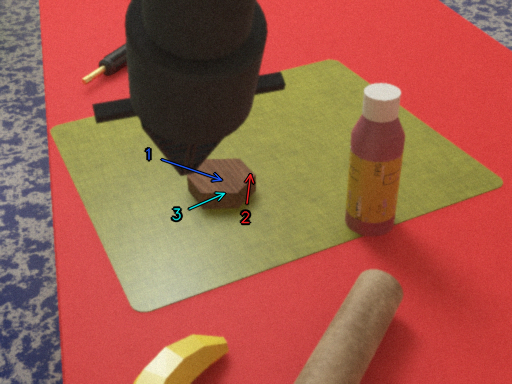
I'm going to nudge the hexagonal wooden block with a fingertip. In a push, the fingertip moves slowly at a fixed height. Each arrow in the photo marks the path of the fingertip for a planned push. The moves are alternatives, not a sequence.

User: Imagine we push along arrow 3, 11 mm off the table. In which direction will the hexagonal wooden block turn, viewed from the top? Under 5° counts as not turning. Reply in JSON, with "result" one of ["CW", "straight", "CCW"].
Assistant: {"result": "CCW"}

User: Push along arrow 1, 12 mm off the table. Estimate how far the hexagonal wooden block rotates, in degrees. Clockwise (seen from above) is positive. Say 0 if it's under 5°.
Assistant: 0
